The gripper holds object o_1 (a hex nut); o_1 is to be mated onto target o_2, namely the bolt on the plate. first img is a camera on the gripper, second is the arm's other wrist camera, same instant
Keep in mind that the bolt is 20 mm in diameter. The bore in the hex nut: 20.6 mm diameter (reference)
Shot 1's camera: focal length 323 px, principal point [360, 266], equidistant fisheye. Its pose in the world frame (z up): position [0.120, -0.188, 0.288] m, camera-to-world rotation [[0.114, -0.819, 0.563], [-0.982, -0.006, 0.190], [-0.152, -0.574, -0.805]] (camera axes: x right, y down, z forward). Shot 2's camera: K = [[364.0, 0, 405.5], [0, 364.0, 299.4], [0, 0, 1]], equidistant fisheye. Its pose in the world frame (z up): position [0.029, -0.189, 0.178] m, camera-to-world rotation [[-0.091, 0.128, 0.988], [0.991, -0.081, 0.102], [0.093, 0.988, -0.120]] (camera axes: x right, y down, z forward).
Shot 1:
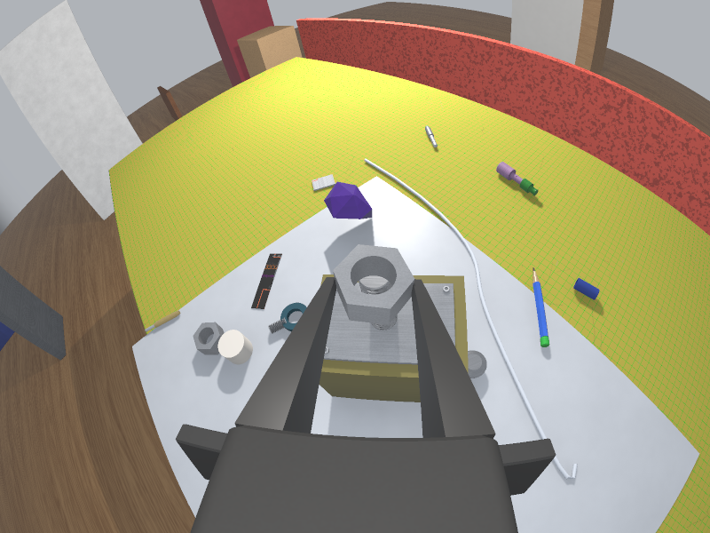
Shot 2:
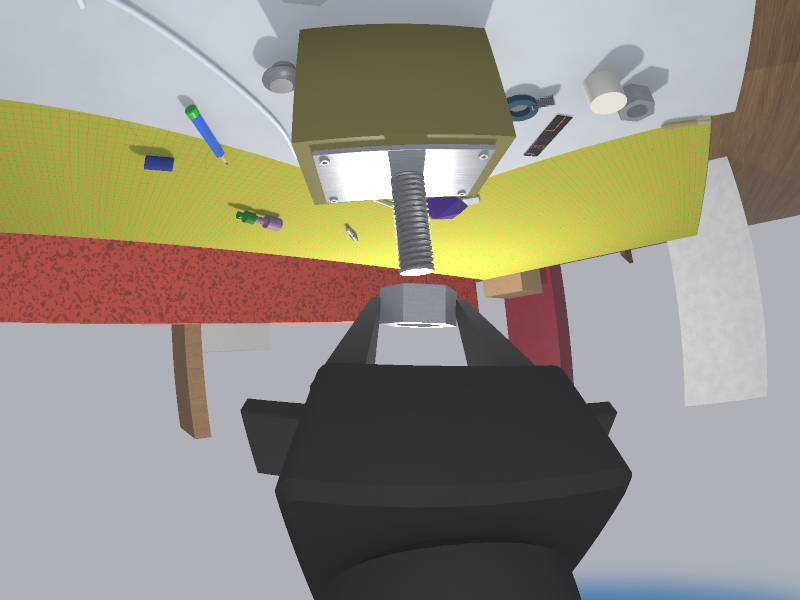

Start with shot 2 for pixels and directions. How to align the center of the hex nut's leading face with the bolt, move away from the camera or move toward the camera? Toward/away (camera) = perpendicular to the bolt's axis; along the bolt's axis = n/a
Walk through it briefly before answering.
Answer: Shot 2: leading end at [419, 289], bolt at [417, 272]
Shot 1: leading end at [373, 293], bolt at [374, 273]
Let g be the gap along the axis, d the offset away from shot 2's camera, and s the offset to the right in shot 2
s ≈ 0.1 mm
In shot 2 it looks 8.2 mm out along the axis: 0.98 g + 0.19 d = 8.2
In shot 1 it looks -9.2 mm out along the axis: 0.57 g + 0.82 d + 0.1 s = -9.2
Solving: g = 12.2 mm, d = -19.7 mm
Answer: Away

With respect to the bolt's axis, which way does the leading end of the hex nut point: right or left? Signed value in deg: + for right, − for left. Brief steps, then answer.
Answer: Leading end at [419, 289]
10 mm back along its center line: [418, 310]
If it were straight, that would be at [421, 310]
The difference has a component of 2.5 px left
At about 2.12 px/mm, that's 2.5 / 2.12 = 1.2 mm
Its back end leans asin(1.2 / 10) = 7° that way, so its leading end points right
Answer: 7
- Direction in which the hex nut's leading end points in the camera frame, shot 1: [0.03, 0.56, 0.83]
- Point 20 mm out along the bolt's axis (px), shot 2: [420, 309]
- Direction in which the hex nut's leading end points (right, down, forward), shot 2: [0.03, -0.99, 0.14]
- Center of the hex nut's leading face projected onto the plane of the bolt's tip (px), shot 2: [416, 264]
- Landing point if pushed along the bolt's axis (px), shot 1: [376, 305]
